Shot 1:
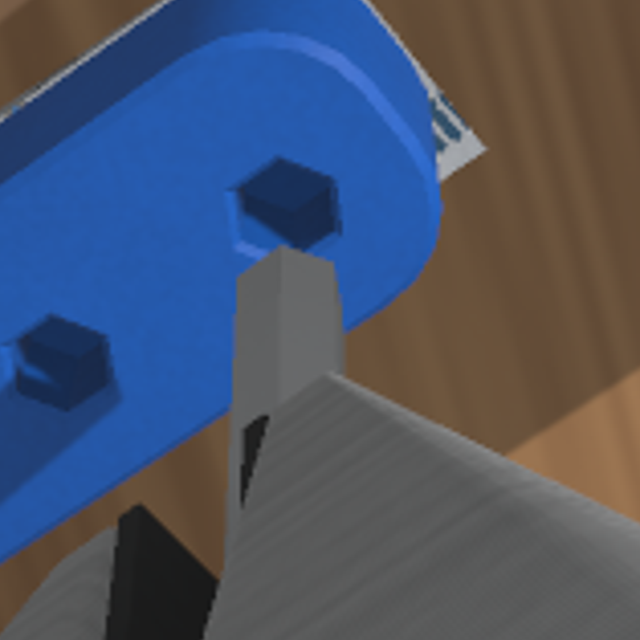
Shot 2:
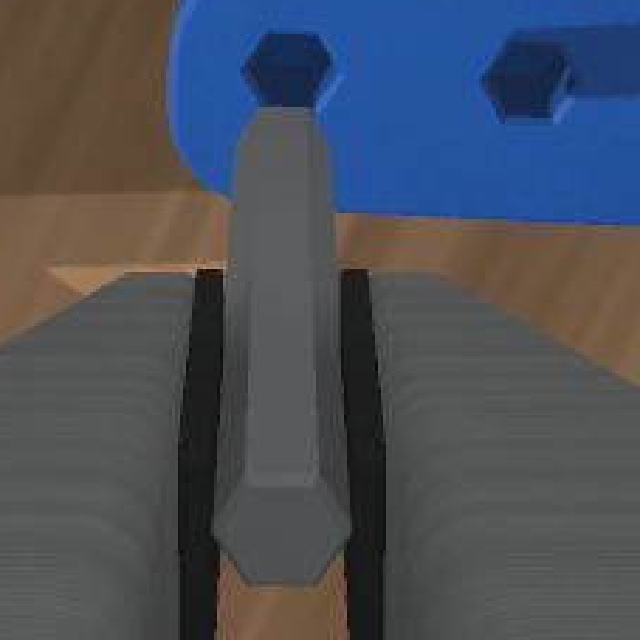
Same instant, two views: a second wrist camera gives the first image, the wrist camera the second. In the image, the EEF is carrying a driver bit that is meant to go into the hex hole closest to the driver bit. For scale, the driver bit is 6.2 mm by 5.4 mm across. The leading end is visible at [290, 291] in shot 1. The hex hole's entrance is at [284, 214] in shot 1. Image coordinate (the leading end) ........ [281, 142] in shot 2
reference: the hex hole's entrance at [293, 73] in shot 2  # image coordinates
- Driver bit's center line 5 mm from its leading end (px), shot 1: [289, 337]
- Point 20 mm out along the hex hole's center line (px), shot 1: [277, 377]
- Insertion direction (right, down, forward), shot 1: [0.01, -0.32, 0.95]
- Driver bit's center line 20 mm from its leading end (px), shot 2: [281, 298]
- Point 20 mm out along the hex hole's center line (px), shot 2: [289, 212]
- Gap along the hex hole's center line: 10.9 mm
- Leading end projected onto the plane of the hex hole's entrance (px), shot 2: [284, 72]
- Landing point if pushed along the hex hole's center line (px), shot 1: [292, 208]
